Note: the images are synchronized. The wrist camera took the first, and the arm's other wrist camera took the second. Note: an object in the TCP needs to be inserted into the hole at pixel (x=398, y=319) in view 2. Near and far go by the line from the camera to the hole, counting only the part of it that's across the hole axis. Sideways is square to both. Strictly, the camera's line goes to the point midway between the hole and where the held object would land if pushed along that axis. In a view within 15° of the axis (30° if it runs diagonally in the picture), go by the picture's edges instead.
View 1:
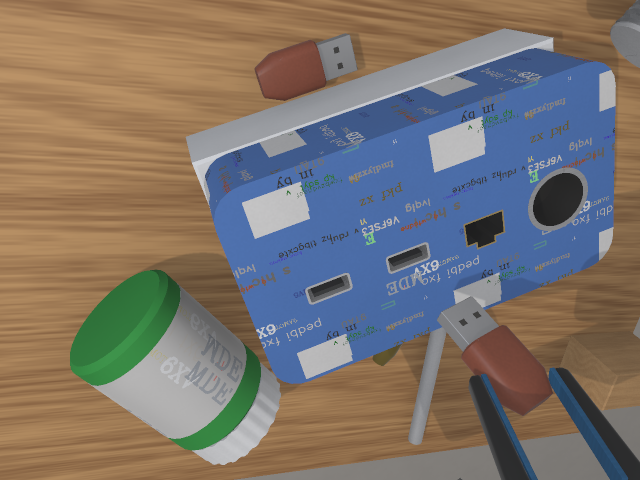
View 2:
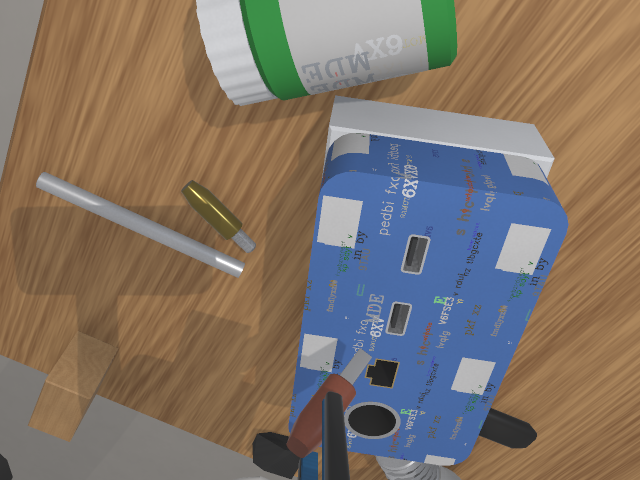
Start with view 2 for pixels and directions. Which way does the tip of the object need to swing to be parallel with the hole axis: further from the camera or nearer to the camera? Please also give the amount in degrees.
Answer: Further, 7°

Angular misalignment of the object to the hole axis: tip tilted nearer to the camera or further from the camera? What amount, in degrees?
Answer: Nearer, 7°

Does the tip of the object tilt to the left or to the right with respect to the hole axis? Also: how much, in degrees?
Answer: Right, 29°

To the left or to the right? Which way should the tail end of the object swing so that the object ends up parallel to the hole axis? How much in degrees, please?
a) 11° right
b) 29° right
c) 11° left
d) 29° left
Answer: b

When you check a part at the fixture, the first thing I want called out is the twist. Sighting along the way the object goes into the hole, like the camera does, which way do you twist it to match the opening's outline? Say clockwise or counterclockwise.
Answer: counterclockwise

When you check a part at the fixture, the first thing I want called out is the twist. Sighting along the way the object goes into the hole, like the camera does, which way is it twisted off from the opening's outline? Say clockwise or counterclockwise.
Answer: clockwise

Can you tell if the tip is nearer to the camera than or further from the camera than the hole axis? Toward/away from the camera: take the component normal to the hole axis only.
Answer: Further

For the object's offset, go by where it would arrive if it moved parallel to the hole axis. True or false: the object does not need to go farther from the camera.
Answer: True

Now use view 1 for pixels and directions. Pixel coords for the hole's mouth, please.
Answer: (408, 258)

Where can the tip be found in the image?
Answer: (454, 307)

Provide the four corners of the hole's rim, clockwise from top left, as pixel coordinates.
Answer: (387, 258), (426, 243), (428, 257), (390, 272)

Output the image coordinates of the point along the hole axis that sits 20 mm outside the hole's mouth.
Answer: (439, 292)

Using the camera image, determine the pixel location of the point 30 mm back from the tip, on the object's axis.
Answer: (529, 395)

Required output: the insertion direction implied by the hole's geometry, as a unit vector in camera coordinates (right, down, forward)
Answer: [-0.27, -0.43, 0.86]

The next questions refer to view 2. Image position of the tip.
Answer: (360, 360)

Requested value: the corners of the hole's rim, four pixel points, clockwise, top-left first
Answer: (394, 303), (410, 305), (402, 334), (387, 332)

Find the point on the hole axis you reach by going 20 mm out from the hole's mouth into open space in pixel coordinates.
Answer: (400, 365)

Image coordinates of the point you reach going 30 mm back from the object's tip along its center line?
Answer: (303, 438)

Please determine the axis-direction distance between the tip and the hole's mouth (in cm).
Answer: 1.54 cm

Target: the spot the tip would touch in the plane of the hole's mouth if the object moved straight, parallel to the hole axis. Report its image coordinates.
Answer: (362, 326)

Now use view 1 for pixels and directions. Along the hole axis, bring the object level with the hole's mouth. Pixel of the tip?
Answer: (430, 280)

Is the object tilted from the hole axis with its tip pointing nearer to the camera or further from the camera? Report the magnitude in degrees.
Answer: Nearer, 30°

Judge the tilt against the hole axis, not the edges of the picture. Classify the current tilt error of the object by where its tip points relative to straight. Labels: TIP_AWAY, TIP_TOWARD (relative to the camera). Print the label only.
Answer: TIP_TOWARD

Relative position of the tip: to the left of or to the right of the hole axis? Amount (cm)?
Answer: Right, 0.03 cm

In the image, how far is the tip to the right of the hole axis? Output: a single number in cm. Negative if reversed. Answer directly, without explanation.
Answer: 0.03
